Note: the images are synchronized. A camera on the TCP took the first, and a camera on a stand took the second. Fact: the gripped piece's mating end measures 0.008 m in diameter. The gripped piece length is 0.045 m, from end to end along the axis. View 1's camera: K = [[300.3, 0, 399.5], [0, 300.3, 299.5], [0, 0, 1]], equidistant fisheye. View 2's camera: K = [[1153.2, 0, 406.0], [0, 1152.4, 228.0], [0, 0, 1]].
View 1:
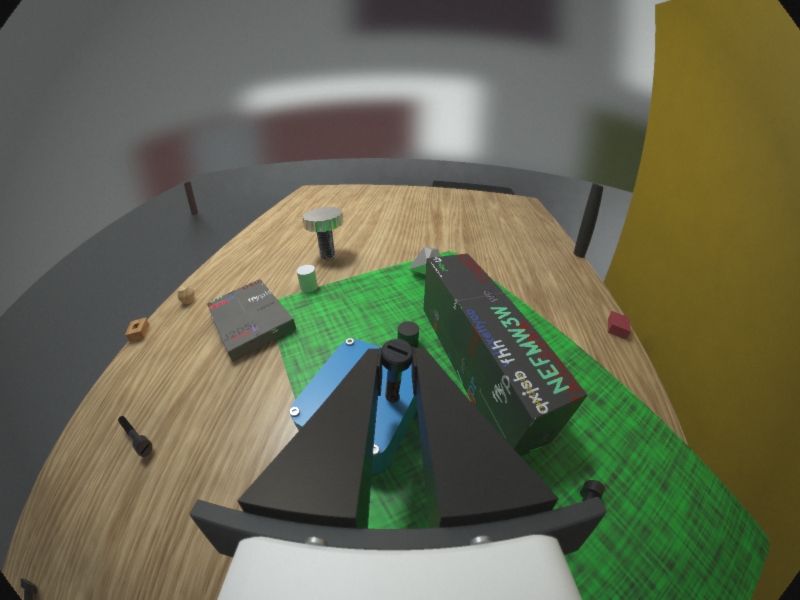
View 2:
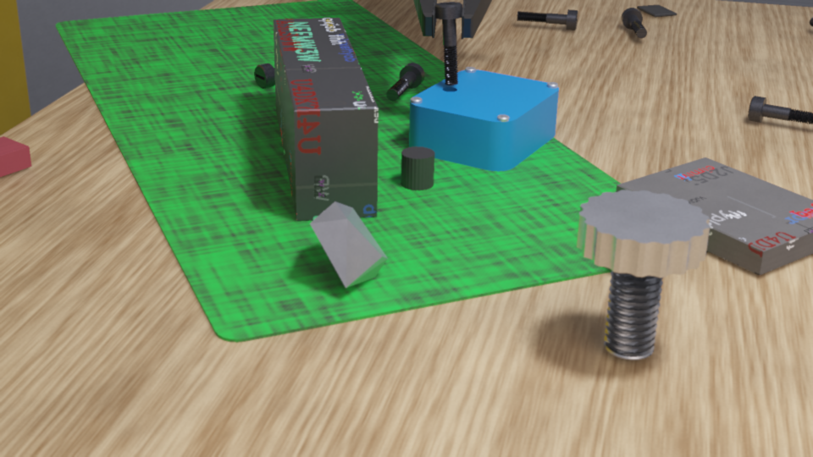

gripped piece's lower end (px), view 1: (391, 396)
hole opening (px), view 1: (393, 396)
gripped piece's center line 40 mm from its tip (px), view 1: (396, 356)
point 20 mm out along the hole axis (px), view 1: (392, 376)
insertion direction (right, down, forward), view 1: [0.00, 0.80, 0.60]
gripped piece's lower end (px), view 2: (451, 84)
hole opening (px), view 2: (449, 89)
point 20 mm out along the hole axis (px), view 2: (451, 55)
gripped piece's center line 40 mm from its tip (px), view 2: (448, 12)
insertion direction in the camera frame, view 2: [-0.02, 0.90, 0.43]
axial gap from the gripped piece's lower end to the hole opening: 3 mm
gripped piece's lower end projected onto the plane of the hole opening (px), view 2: (451, 88)
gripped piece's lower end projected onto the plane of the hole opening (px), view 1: (391, 399)
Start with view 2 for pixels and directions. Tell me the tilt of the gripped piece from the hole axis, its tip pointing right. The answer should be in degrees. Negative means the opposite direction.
4
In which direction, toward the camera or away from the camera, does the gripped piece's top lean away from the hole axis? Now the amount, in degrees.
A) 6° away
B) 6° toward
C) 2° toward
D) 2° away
A
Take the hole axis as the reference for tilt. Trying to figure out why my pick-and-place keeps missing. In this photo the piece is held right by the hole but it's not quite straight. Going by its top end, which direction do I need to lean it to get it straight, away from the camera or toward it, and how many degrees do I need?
Toward the camera, 6°
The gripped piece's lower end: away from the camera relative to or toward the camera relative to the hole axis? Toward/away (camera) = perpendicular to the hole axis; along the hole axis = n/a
away
